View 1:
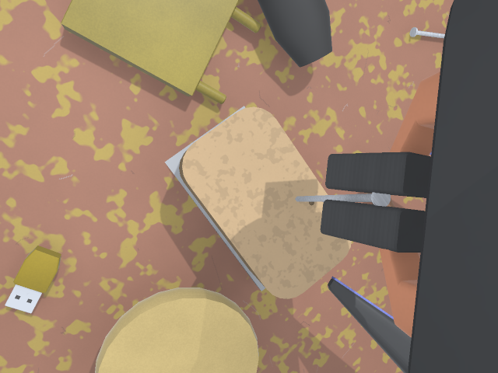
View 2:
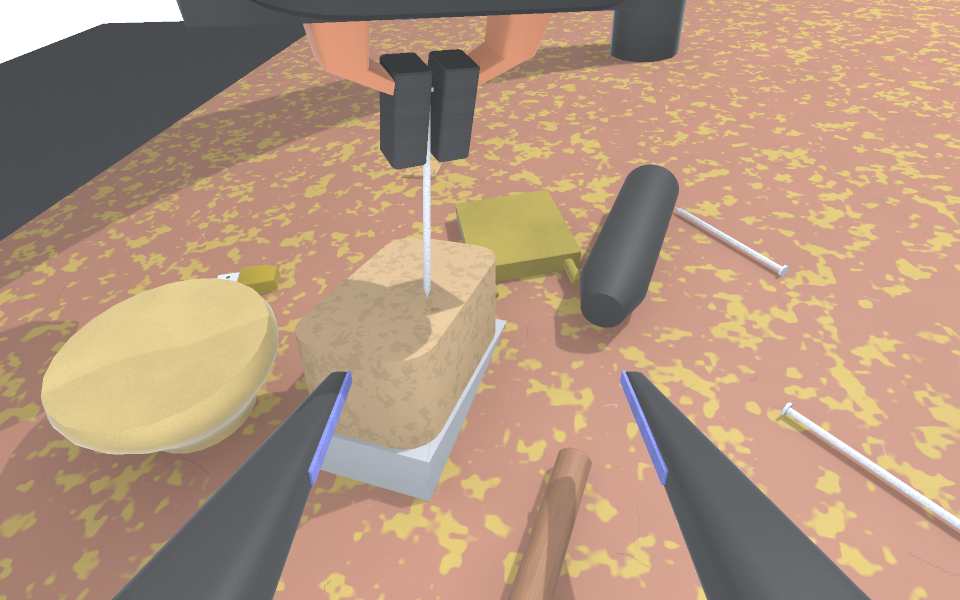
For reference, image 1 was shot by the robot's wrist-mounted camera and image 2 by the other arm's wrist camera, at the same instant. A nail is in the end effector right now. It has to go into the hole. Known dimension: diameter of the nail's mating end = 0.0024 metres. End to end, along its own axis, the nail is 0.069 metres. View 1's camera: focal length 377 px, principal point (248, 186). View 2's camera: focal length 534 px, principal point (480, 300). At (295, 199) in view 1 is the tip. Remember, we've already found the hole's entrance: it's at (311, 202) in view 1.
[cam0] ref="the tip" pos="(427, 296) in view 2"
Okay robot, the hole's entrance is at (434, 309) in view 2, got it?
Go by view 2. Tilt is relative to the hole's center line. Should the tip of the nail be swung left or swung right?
It should be swung right.
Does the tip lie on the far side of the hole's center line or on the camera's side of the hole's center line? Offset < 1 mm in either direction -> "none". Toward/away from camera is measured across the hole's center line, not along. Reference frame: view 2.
far side
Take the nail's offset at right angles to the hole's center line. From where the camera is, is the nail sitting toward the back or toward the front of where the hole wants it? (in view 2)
back
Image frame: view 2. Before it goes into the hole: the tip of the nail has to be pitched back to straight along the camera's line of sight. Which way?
Away from the lens
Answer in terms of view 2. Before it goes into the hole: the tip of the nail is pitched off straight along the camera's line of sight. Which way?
Toward the lens
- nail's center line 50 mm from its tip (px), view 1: (348, 198)
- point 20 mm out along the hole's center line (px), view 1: (330, 205)
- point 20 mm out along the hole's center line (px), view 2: (431, 256)
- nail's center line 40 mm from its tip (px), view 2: (426, 185)
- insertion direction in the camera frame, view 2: [0.01, 0.86, 0.51]
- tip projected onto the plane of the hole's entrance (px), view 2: (427, 298)
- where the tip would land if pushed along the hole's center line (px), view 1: (295, 198)
